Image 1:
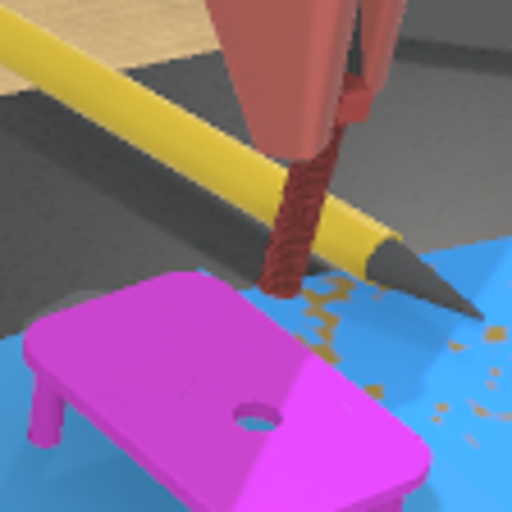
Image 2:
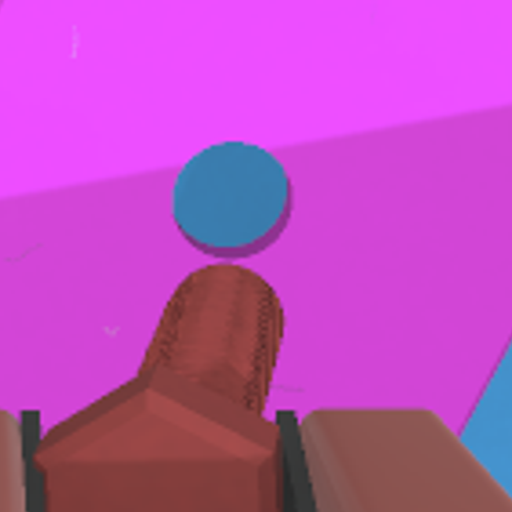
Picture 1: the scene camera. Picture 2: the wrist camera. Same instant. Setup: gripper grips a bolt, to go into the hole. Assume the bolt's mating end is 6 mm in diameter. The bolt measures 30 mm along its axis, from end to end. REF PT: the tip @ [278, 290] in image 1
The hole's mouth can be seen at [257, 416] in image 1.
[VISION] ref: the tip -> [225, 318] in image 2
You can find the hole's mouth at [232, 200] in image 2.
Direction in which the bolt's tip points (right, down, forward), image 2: [0.19, -0.24, 0.95]
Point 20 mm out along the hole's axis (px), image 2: [273, 293]
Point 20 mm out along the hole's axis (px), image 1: [280, 298]
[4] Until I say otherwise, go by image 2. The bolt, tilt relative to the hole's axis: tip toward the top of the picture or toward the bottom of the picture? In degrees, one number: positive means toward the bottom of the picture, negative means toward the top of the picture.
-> +0.3
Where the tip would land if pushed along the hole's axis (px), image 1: [255, 405]
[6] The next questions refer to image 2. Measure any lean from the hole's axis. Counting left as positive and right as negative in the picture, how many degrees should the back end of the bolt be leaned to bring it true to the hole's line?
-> -10.8°
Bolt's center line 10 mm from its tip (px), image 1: [296, 222]
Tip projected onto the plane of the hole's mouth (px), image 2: [191, 224]
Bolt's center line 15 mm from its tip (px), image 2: [194, 408]
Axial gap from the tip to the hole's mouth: 20 mm
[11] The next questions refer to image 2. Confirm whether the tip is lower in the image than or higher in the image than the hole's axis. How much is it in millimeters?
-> 1 mm lower
